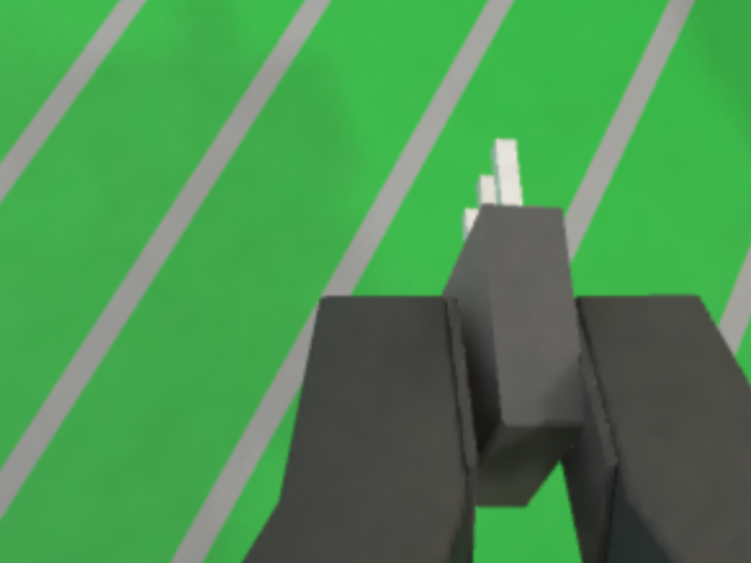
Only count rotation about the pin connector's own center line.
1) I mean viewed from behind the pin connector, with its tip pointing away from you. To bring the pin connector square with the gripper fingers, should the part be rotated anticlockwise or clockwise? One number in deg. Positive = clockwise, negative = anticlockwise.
-9
